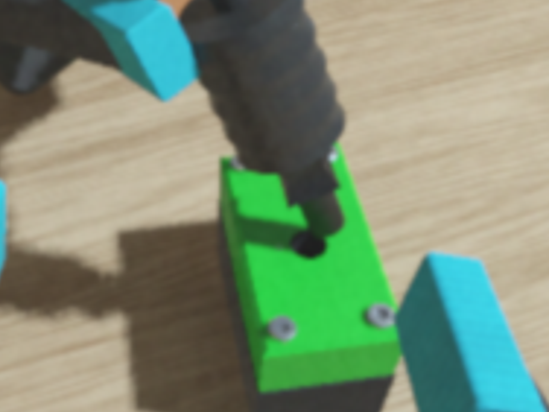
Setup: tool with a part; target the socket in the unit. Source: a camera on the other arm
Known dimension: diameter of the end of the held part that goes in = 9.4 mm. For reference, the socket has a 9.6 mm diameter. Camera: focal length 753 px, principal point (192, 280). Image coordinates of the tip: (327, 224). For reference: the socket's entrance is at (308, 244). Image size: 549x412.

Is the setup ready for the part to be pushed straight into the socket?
No. Tilt the part's tail end 23 degrees right, pivoting on its tip. Move the part 3.6 mm left and 1.3 mm closer to the camera. Then guide it straight in.
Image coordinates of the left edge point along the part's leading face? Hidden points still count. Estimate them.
(310, 226)
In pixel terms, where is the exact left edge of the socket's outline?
(289, 241)
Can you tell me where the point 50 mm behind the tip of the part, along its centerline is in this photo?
(257, 58)
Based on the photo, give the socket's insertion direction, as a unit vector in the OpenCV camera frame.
[0.02, 0.58, 0.82]
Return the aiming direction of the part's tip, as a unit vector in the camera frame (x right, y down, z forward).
[0.40, 0.61, 0.69]
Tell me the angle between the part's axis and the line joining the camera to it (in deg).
46 degrees
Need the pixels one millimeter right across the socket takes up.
4.0
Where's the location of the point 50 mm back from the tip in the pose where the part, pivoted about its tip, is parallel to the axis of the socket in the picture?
(359, 55)
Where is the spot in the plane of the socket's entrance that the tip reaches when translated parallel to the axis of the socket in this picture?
(324, 243)
